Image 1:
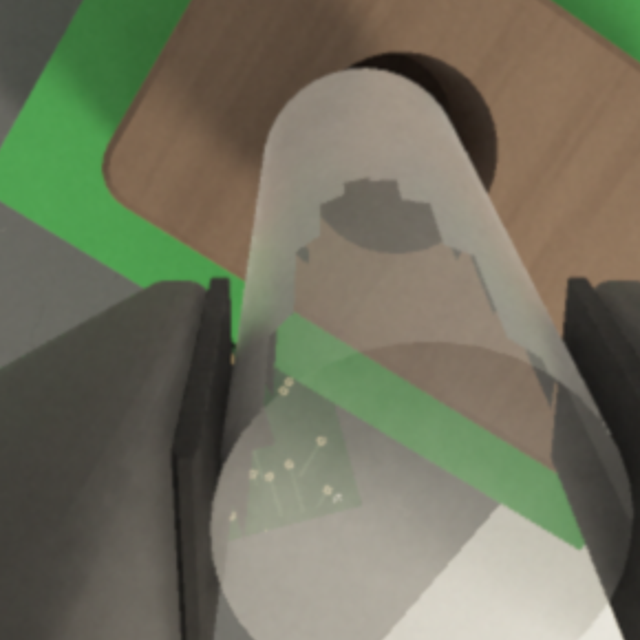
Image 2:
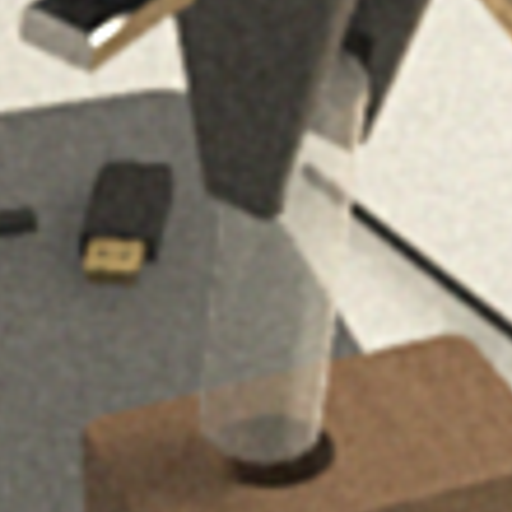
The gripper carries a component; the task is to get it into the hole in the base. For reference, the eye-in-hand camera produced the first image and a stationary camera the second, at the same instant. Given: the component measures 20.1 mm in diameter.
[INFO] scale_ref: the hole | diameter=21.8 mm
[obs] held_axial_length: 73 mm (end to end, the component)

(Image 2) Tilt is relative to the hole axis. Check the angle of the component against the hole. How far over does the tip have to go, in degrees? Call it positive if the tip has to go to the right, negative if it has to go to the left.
+6°
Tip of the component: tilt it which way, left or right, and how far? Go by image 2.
6° to the right
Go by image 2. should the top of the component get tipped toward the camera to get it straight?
no
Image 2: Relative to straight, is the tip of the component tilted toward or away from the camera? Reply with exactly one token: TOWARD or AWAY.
AWAY
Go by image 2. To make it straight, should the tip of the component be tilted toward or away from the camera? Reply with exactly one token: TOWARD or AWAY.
TOWARD
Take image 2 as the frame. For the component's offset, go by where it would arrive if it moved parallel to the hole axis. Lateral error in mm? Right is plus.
-2 mm
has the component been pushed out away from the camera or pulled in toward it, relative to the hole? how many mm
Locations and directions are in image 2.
pulled in toward the camera, 4 mm
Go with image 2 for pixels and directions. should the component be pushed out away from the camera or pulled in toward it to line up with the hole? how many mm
pushed out away from the camera, 4 mm
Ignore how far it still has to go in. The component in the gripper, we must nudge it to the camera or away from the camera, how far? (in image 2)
Away from the camera, 4 mm.
